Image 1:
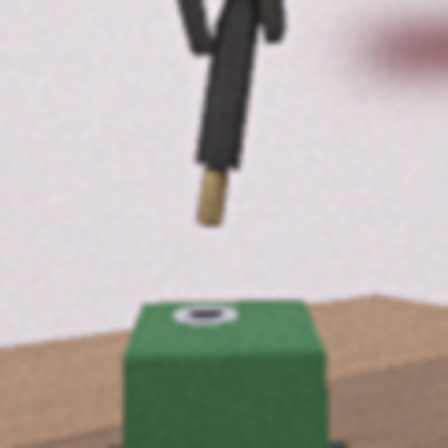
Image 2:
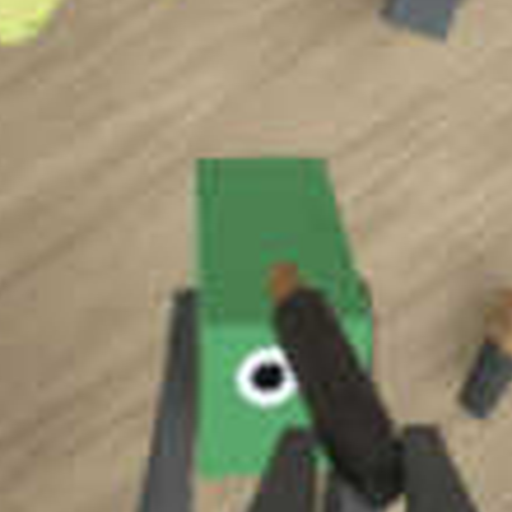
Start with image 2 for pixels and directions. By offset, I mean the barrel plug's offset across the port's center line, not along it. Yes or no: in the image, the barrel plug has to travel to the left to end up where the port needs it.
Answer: Yes
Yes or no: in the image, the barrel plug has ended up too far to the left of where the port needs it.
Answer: No
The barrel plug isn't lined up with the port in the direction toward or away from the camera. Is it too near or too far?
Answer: Too near
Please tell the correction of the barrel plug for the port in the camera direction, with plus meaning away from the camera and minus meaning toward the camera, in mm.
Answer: +24.2 mm
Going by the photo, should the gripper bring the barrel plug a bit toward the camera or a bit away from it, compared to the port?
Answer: A bit away from the camera, 24.2 mm.
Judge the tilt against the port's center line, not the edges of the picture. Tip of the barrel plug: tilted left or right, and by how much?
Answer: Left by 9.4°
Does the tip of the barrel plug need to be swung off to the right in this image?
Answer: Yes.
